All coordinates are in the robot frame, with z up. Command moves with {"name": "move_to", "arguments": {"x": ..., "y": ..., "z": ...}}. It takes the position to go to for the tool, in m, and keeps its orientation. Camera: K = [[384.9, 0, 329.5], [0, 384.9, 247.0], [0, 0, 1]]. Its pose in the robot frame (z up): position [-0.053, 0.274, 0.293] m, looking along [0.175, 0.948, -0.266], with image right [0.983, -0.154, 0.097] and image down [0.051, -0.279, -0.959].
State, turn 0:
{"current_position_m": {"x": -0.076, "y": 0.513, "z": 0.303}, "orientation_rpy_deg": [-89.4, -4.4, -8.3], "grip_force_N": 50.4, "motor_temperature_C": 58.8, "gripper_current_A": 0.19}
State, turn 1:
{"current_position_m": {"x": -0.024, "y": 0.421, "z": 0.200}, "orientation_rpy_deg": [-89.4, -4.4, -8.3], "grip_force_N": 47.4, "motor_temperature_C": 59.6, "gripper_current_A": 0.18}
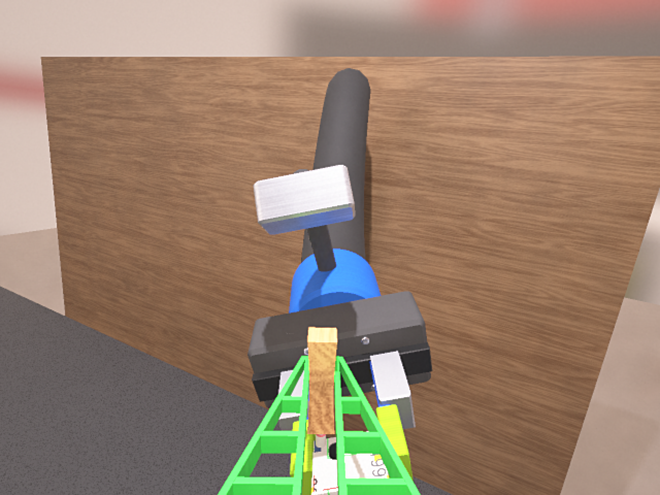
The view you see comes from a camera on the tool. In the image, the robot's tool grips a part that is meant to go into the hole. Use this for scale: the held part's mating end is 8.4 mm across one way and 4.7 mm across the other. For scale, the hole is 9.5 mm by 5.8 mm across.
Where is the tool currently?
{"x": -0.024, "y": 0.421, "z": 0.200}
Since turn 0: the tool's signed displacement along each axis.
{"x": 0.052, "y": -0.092, "z": -0.103}
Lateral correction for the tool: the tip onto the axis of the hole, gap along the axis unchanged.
{"name": "move_to", "arguments": {"x": -0.019, "y": 0.417, "z": 0.202}}
